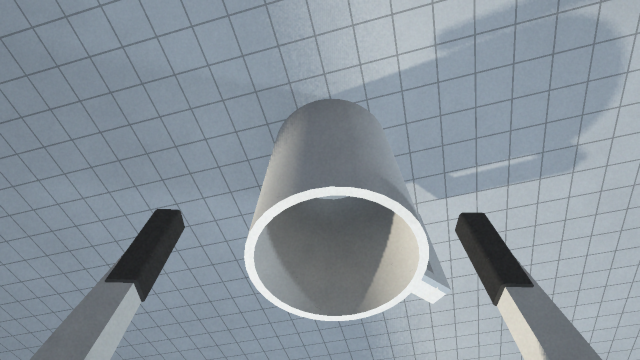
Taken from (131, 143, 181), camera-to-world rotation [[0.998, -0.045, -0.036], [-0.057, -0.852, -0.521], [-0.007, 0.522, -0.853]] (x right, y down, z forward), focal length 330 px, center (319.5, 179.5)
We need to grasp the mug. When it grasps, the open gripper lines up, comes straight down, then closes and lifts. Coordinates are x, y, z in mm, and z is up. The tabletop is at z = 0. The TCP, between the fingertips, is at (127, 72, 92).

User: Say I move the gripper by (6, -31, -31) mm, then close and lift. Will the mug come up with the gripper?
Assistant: Yes.
